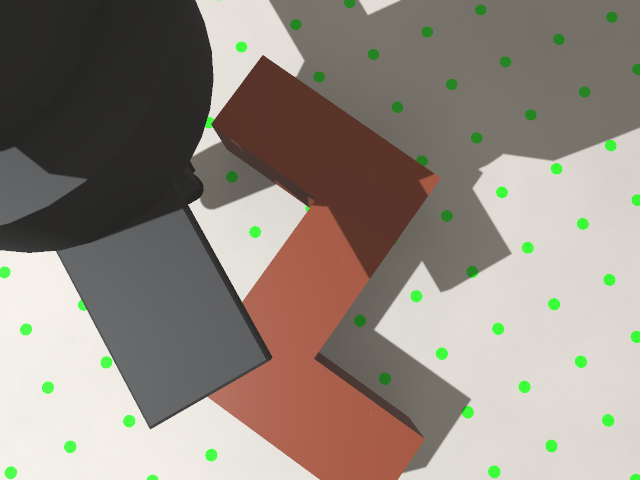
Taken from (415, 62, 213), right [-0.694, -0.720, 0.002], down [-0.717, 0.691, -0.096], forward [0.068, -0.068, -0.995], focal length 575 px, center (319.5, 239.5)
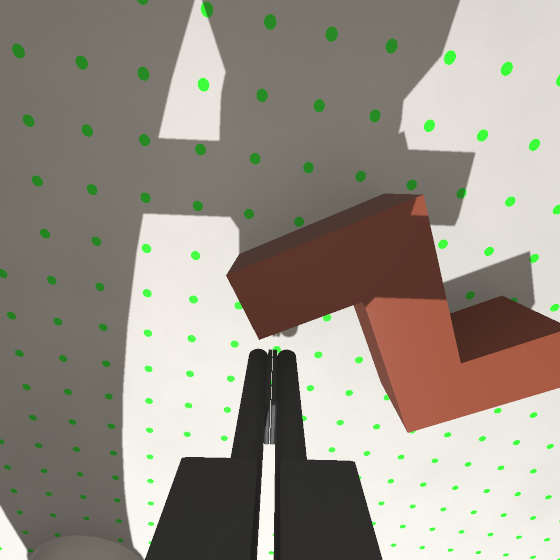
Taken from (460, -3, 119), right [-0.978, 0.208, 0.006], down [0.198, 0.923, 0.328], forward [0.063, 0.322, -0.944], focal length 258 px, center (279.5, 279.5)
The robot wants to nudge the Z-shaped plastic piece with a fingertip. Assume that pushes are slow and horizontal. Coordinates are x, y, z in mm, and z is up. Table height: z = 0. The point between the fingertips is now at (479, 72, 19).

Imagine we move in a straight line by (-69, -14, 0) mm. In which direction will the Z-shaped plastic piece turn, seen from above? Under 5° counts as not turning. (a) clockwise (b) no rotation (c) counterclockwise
b

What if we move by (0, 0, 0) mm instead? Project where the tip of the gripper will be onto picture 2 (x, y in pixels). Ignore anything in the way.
(272, 366)
